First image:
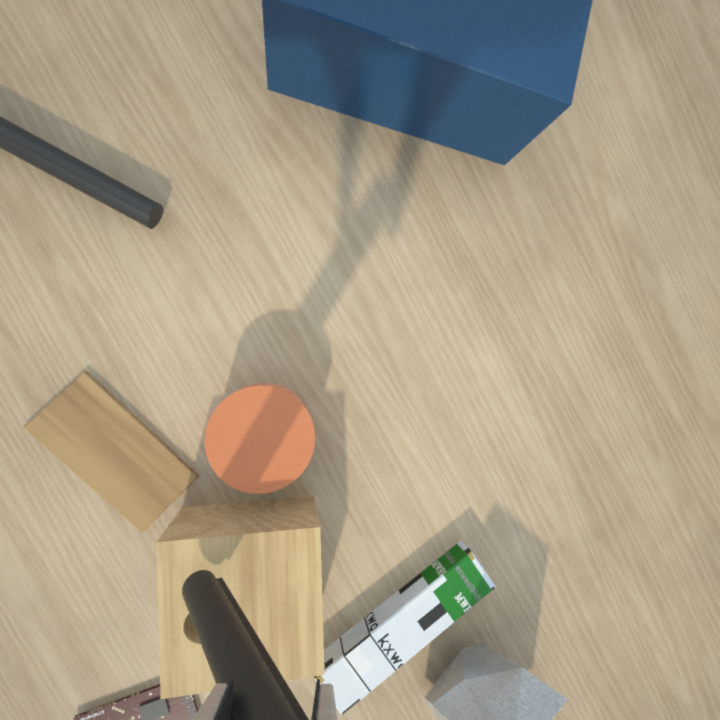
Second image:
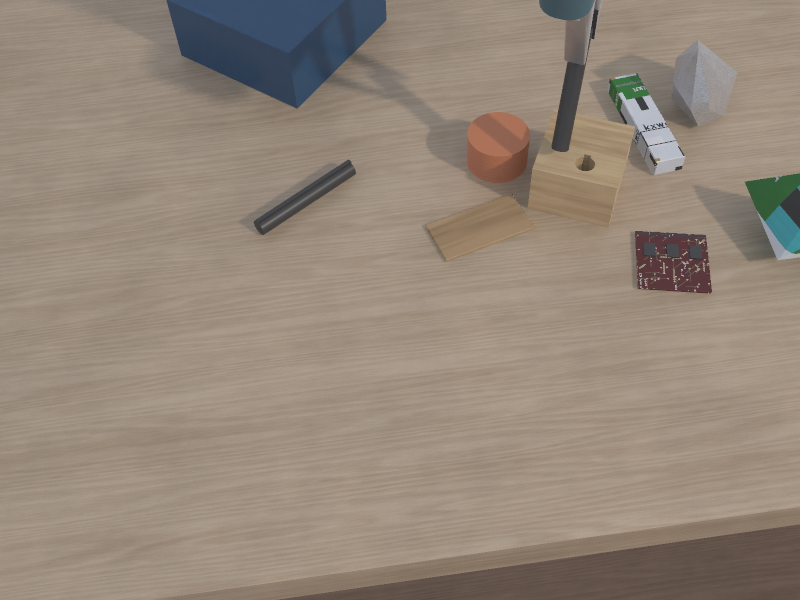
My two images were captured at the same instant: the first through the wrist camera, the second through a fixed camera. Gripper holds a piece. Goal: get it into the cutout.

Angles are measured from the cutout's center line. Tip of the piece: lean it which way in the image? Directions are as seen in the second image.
Right

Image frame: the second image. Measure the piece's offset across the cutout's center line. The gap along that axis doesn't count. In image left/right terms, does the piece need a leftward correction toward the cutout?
No

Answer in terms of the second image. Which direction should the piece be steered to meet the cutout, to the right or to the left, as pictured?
It should be steered to the right.

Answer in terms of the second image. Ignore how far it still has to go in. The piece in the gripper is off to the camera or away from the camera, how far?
Away from the camera, 2.8 mm.

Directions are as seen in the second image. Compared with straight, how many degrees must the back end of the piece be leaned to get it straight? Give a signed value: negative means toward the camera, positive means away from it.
-21°

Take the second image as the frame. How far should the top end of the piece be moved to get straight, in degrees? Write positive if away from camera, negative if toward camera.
-21°

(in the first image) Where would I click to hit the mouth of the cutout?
[202, 625]

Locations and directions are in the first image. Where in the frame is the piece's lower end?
[199, 587]

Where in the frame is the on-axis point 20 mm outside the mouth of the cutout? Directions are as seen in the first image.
[189, 665]

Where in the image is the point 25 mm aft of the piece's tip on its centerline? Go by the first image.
[217, 625]

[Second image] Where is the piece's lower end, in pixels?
[560, 148]

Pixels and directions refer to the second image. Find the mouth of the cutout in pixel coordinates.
[584, 163]

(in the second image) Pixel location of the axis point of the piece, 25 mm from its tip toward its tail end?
[567, 110]

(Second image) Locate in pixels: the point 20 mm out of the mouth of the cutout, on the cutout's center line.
[589, 140]

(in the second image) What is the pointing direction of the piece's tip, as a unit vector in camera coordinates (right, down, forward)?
[-0.08, 0.82, 0.56]

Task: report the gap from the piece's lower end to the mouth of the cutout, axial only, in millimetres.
7.5

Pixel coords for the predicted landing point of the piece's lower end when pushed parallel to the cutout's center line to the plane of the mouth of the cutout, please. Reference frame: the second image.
[558, 156]

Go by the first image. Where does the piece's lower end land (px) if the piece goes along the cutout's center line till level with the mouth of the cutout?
[203, 575]
